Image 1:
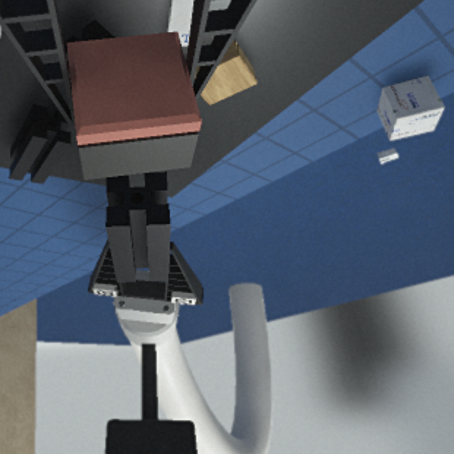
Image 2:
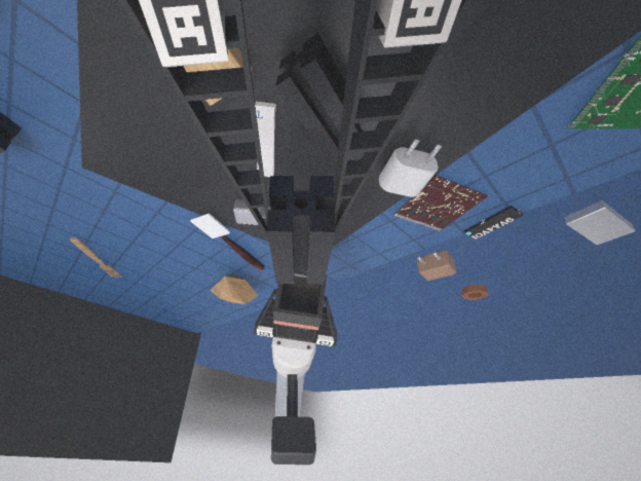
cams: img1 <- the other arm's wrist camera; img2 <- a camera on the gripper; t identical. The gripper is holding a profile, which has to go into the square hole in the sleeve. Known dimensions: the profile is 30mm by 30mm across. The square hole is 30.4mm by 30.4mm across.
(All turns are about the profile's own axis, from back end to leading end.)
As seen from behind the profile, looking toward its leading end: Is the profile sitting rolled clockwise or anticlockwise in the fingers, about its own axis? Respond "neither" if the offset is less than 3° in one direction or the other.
clockwise

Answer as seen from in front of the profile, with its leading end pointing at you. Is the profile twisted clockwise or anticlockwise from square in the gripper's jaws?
anticlockwise

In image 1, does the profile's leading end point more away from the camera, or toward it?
toward
